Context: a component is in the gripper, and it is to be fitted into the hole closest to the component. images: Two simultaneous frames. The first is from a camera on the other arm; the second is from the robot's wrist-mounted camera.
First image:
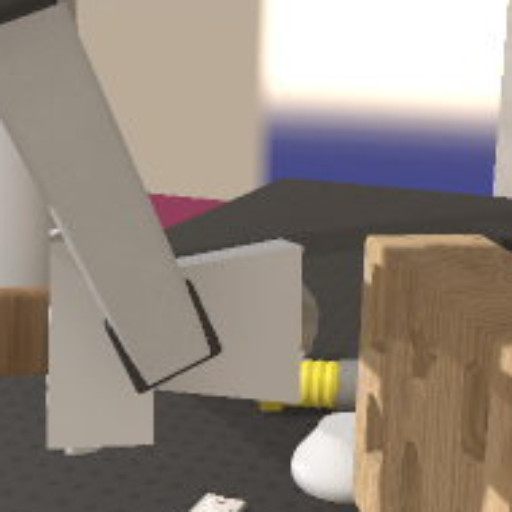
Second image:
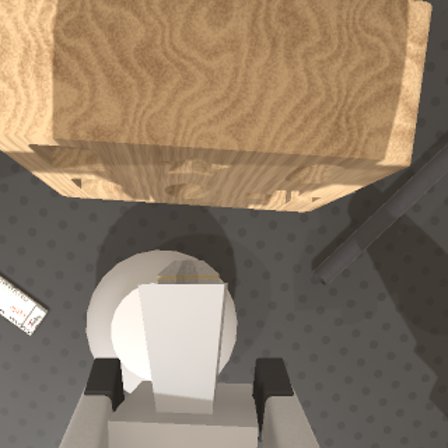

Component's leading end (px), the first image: (315, 316)
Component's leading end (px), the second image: (188, 260)
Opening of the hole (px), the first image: (419, 355)
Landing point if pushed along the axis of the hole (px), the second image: (195, 156)
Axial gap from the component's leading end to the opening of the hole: 26 mm
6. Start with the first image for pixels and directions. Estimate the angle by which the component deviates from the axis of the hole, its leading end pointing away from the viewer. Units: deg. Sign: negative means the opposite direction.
4
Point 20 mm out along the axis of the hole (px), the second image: (187, 239)
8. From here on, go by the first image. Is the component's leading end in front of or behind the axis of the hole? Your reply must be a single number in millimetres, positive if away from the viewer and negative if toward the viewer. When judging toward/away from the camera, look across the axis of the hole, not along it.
-4
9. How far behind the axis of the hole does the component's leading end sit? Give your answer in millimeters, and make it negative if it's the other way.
-4
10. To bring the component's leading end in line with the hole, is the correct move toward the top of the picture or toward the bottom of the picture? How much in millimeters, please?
10 mm down
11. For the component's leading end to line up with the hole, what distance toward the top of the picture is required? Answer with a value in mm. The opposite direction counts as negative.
-10
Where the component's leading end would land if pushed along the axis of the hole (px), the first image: (422, 312)
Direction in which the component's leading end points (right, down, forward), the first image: [0.93, 0.01, 0.37]
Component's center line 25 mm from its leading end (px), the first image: (205, 321)
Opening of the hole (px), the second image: (192, 167)
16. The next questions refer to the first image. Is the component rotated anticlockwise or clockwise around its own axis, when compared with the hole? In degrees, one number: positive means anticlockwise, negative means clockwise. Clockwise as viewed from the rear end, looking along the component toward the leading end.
9
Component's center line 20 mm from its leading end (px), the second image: (189, 335)
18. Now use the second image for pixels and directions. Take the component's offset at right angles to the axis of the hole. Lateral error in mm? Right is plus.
1 mm
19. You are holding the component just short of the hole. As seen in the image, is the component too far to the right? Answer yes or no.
Yes
